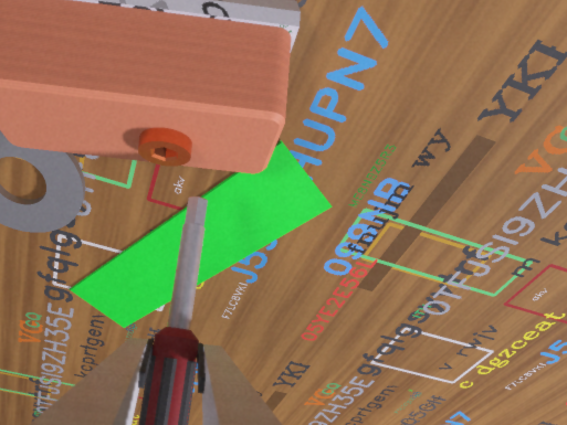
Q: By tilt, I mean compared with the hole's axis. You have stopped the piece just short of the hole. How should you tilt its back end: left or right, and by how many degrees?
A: Right, 3°

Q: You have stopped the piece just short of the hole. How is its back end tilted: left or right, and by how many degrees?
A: Left, 3°

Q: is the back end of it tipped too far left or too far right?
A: left

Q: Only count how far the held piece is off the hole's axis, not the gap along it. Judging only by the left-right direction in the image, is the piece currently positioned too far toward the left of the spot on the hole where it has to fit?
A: No

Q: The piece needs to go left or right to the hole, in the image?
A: Left

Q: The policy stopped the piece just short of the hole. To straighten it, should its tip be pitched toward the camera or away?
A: Its tip should be pitched away from the camera.

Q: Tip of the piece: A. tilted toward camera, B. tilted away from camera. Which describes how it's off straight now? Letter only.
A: A

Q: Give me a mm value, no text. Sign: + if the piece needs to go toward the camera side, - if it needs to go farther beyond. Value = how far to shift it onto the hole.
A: 8

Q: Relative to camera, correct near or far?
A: Near

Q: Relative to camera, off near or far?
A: Far
